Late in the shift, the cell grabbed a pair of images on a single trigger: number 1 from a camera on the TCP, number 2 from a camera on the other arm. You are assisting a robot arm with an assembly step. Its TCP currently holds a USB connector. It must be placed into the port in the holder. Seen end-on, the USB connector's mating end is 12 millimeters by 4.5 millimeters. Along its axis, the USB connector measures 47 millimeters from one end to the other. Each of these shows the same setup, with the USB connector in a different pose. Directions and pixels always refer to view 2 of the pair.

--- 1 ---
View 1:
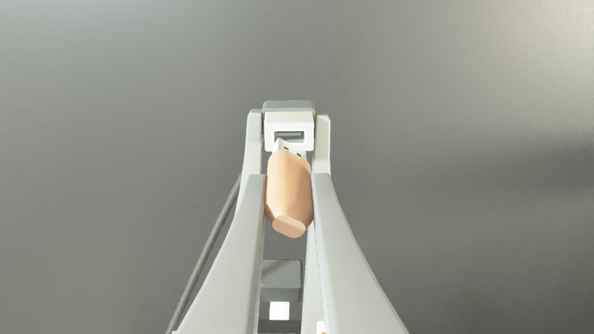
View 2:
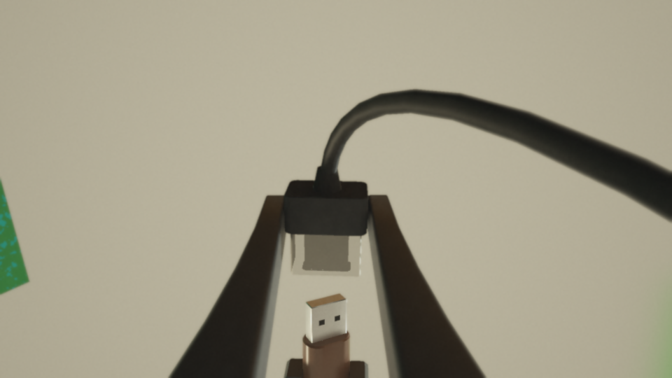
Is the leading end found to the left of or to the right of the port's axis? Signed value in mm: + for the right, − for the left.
-0.1
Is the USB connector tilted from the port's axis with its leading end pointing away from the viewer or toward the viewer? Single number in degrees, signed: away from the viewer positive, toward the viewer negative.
4
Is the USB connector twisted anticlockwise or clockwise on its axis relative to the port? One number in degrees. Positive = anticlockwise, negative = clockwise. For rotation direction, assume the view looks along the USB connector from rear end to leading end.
-30
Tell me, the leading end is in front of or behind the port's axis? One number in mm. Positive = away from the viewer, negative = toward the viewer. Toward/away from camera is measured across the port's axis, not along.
0.1
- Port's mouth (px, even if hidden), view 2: [326, 265]

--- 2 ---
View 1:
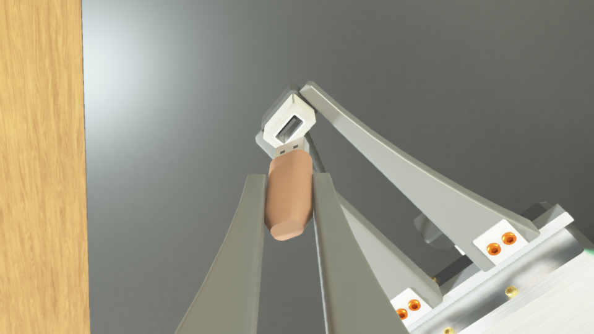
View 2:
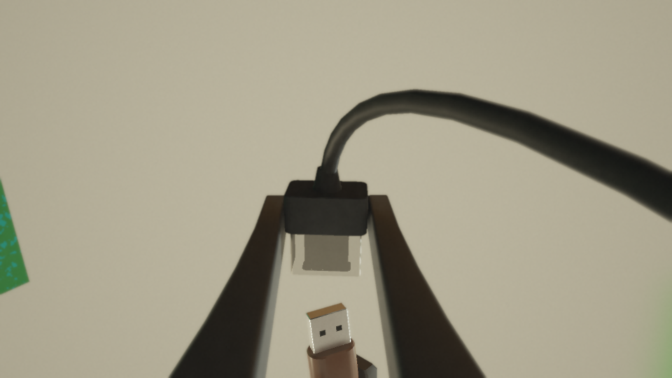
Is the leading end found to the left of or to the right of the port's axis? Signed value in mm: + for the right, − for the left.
0.0
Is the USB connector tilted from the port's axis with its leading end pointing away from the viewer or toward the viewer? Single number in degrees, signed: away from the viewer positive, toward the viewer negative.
3
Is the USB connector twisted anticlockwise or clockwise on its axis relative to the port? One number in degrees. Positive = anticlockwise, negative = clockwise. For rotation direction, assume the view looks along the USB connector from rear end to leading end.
-24
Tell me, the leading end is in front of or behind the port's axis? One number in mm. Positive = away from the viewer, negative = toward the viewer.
-1.6
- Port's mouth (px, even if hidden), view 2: [326, 265]

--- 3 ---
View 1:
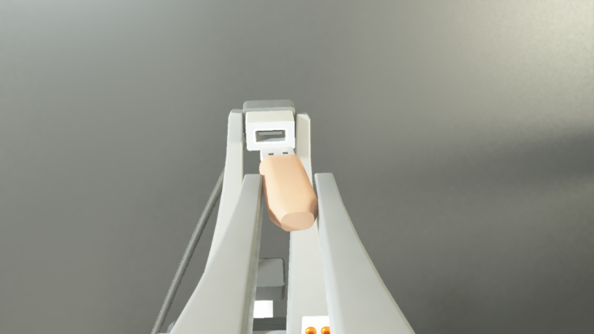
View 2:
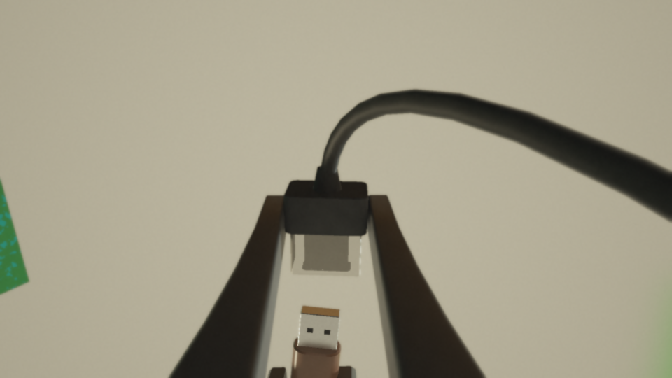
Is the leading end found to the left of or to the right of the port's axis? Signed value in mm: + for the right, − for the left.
-1.7
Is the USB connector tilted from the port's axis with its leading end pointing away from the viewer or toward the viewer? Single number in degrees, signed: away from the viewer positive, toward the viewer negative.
0
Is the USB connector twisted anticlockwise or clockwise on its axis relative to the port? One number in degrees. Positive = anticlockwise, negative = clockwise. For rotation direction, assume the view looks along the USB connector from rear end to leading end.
0
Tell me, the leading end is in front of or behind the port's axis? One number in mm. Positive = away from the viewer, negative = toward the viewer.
-0.5
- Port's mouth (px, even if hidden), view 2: [326, 265]

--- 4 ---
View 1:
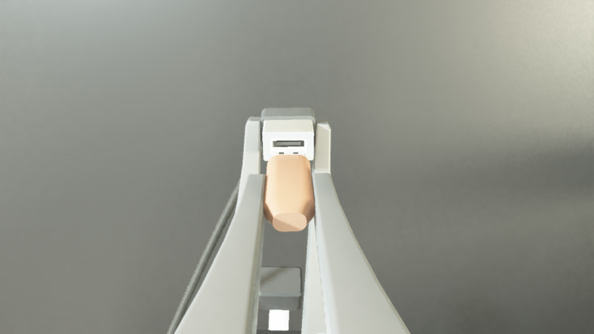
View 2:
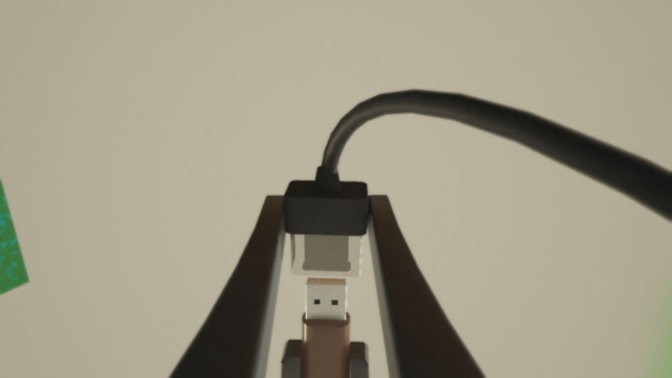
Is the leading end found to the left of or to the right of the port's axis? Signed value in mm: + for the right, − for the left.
0.0
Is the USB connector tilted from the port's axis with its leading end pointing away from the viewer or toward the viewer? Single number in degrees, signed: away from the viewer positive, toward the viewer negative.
0
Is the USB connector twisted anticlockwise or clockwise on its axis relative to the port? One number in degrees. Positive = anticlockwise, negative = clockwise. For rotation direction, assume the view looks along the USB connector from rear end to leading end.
0
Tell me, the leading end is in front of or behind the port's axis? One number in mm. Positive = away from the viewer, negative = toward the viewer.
0.0
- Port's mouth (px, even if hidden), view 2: [326, 265]

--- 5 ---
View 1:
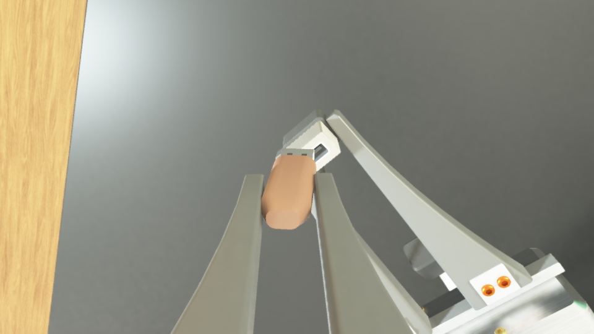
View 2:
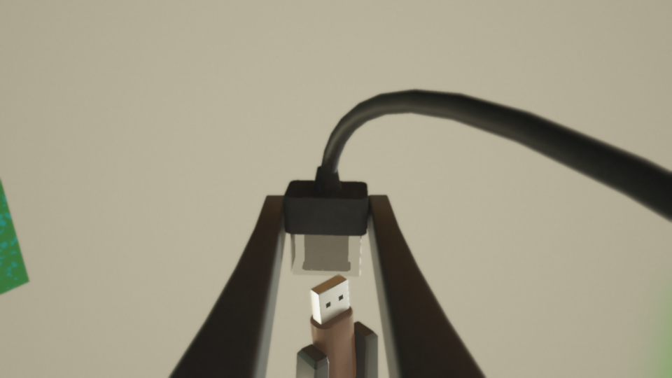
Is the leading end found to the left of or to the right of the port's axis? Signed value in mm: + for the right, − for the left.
0.8
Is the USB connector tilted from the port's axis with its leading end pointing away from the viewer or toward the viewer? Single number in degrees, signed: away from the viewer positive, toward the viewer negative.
-6
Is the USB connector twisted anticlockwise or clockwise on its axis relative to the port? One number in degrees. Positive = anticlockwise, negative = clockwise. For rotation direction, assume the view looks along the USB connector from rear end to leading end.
-42
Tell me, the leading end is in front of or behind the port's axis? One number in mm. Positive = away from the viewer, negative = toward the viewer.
9.3
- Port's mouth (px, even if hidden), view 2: [326, 265]
